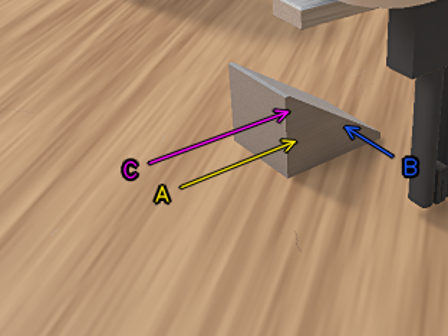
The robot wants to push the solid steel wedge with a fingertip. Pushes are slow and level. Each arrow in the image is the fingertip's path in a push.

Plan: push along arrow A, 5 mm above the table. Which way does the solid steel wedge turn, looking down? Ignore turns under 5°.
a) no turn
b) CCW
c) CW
b
